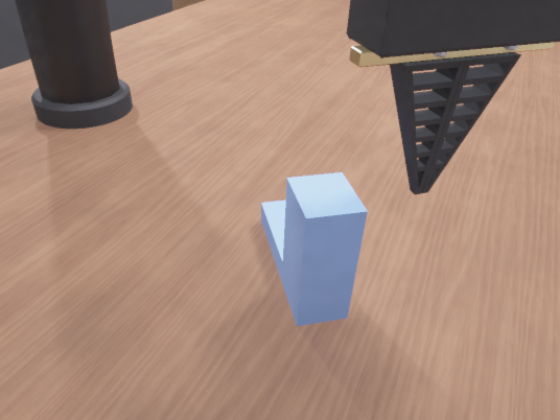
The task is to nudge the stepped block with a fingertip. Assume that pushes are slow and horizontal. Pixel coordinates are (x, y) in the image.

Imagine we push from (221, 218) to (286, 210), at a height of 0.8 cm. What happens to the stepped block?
It slides, and turns clockwise by about 20° (seen from above).
